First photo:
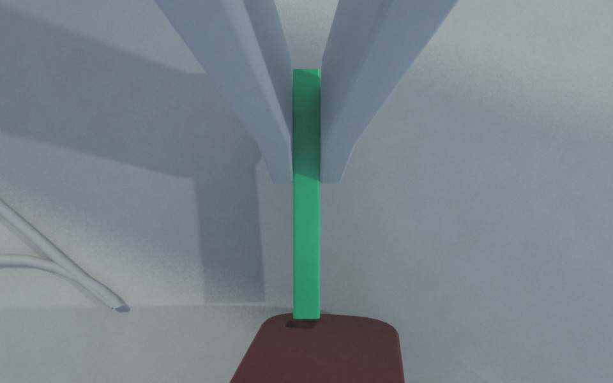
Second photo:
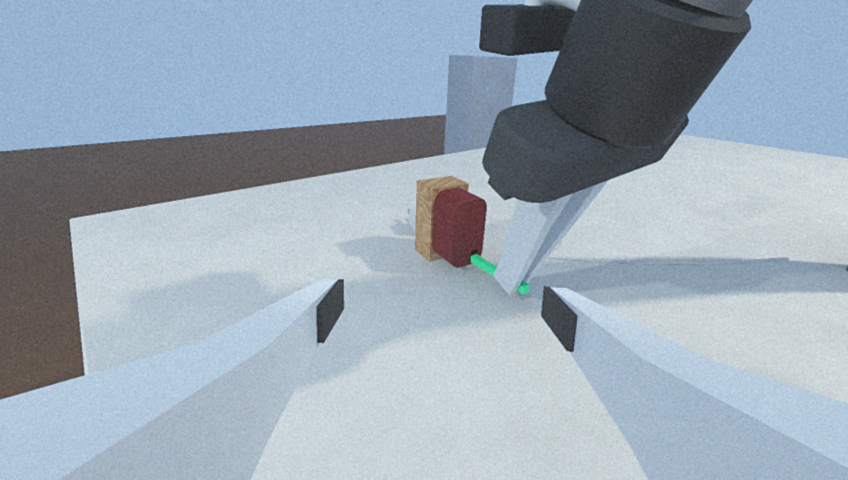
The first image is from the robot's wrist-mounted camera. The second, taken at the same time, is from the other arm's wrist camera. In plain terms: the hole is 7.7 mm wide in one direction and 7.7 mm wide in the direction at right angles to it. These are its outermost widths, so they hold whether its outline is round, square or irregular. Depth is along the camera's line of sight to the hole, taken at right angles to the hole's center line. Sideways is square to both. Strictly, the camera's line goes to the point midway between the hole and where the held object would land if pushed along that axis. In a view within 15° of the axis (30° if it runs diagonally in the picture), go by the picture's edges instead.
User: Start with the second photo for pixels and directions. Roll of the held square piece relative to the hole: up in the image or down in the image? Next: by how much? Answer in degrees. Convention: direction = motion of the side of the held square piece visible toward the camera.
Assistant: 6° down

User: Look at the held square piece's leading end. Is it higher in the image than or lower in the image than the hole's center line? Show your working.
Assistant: Tip at (473,258), hole at (474,253)
Gap along the axis ≈ 1.5 mm
Pushed straight in, it lands at (472,257)
Its miss has a component of 3.9 px down in the image
Scale that way ≈ 1.1 px/mm
Offset = 3.9 / 1.1 = 3.5 mm
Final answer: lower
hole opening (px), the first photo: (300,323)
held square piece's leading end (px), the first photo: (306,314)
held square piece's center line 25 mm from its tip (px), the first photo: (306,222)
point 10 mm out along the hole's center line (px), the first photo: (302,286)
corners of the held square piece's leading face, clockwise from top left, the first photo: (293,309), (319,309), (319,318), (293,318)
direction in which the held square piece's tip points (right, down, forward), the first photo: [0.00, 0.99, 0.15]
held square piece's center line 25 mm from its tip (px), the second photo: (492,269)
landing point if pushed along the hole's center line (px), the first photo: (306,319)
